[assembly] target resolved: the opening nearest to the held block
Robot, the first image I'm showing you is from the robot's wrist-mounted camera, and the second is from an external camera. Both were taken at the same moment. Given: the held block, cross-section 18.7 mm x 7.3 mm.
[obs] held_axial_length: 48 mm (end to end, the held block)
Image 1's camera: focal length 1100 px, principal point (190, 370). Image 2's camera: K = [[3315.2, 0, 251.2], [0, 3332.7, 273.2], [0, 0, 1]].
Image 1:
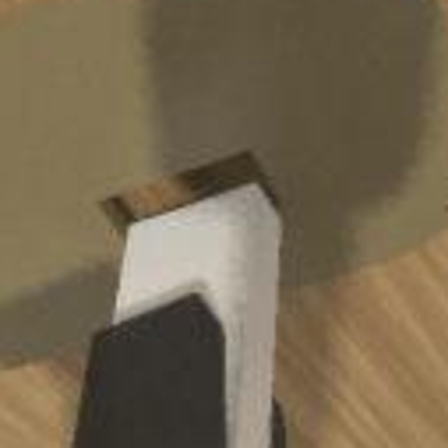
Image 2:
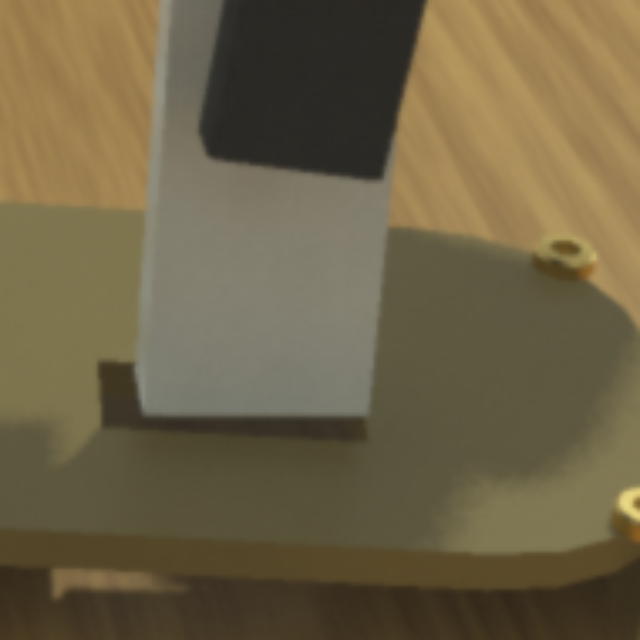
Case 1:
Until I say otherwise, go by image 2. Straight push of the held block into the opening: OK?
Not yet. Tilt the held block's rear end 2° right and 2° to the near side, pivoting on its tip. Turn it 3° clockwise, as seen from its rear end. Move the held block 0.2 cm left and 0.2 cm to the far side. Then guide it straight in.

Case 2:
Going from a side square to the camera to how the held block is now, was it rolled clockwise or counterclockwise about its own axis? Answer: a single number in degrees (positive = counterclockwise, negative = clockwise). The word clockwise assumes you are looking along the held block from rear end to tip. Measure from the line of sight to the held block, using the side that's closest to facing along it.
9
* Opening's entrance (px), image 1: (189, 204)
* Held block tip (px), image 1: (204, 222)
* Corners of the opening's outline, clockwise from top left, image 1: (95, 202), (250, 149), (283, 206), (135, 253)
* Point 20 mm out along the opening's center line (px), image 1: (183, 321)
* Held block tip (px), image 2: (250, 396)
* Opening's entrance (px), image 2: (231, 400)
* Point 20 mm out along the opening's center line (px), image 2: (258, 189)
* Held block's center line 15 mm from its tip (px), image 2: (264, 233)
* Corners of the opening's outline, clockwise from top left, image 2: (97, 360), (355, 375), (369, 442), (101, 427)
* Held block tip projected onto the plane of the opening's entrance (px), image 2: (248, 415)
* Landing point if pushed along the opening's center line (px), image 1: (205, 212)

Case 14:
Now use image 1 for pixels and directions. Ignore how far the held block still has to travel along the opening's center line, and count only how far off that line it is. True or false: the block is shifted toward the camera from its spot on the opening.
False

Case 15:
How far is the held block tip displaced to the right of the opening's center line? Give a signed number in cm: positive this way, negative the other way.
0.2

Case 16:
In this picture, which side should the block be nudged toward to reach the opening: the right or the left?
It should be nudged toward the left.
